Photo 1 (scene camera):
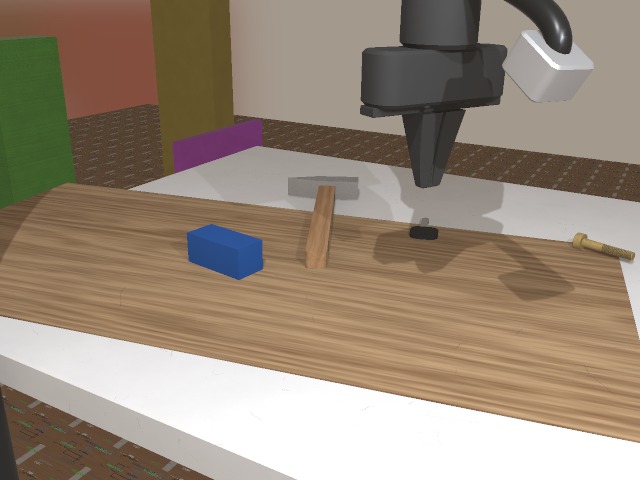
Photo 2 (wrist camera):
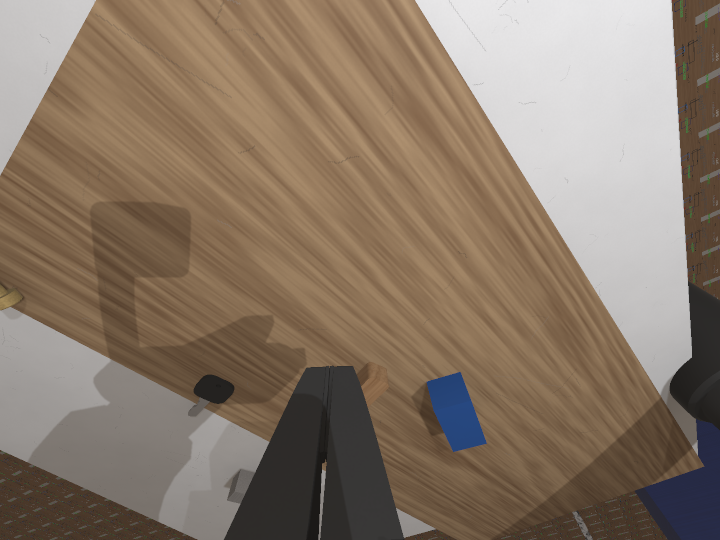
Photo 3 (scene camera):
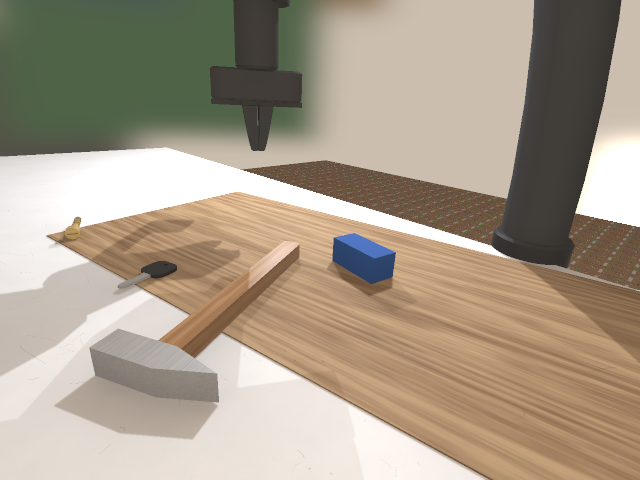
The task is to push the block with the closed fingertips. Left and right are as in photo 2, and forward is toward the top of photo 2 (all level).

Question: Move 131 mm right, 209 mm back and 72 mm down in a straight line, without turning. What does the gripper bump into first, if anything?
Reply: Nothing
